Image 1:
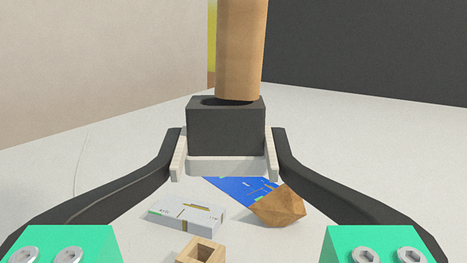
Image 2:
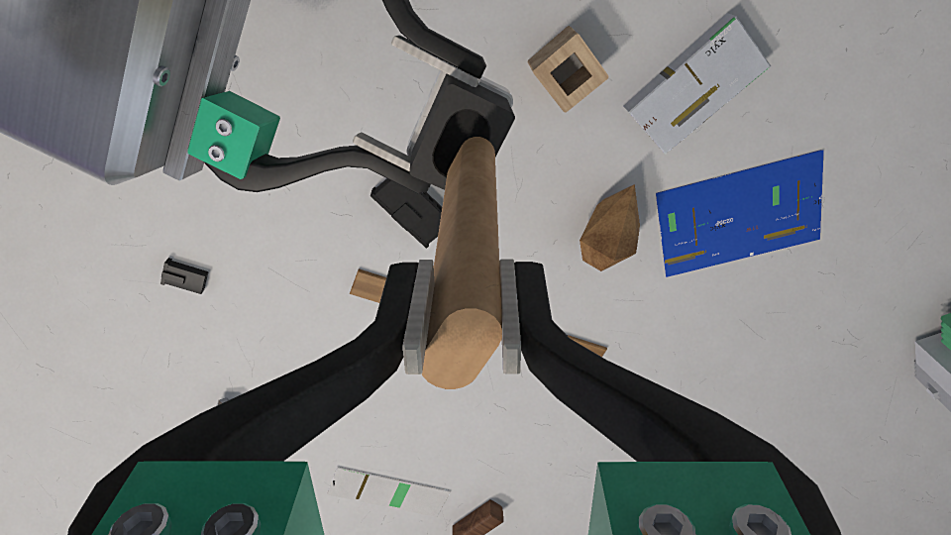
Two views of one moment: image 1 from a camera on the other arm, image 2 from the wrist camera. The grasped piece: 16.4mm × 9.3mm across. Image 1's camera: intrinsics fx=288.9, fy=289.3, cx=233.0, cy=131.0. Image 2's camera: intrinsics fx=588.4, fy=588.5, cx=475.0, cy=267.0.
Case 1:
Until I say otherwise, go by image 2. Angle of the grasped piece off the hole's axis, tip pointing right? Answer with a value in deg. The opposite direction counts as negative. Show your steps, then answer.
Tip at (470, 165)
50 mm back along its center line: (465, 260)
If it were straight, that would be at (483, 252)
The difference has a component of 19.5 px left
At about 5.27 px/mm, that's 19.5 / 5.27 = 3.7 mm
Its tail end leans asin(3.7 / 50) = 4° that way, so its tip points right
Answer: 4
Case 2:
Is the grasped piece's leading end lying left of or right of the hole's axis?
right
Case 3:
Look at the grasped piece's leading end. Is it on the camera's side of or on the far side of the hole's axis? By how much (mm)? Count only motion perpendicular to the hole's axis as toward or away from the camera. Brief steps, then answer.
Image 2: tip at (470, 165), hole at (461, 145)
Image 1: tip at (236, 96), hole at (226, 101)
Let g be the gap along the axis, d the offset away from image 2's camera, and s the offset to the right in image 2
s ≈ 1.7 mm
In image 2 it looks 5.4 mm out along the axis: 0.29 g + 0.96 d - 0.02 s = 5.4
In image 1 it looks 1.7 mm out along the axis: 0.97 g + 0.13 d + 0.21 s = 1.7
Solving: g = 0.7 mm, d = 5.5 mm
Answer: far side, 5.5 mm
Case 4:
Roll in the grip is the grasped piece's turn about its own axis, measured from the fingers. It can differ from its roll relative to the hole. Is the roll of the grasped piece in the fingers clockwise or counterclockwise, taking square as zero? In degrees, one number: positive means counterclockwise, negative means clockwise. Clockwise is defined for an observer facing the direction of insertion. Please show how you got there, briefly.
Across its tip, its midline runs from (455, 157) to (486, 173)
Square in the fingers, that would run from (453, 165) to (488, 165)
So it's rolled about 29° clockwise
Answer: -29
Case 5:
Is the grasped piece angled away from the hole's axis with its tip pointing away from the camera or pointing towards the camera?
towards
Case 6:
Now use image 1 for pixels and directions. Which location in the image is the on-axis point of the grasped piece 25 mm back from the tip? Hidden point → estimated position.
(241, 23)
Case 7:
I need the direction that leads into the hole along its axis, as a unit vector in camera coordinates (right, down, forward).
[0.01, 0.94, 0.35]
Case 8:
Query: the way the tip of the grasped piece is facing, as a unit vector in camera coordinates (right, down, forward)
[-0.06, 0.92, 0.39]
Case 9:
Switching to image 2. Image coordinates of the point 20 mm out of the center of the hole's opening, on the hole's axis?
(464, 171)
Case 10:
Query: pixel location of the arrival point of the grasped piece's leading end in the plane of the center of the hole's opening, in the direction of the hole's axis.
(470, 164)
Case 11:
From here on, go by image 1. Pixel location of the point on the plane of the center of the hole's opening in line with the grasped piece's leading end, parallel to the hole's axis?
(236, 98)
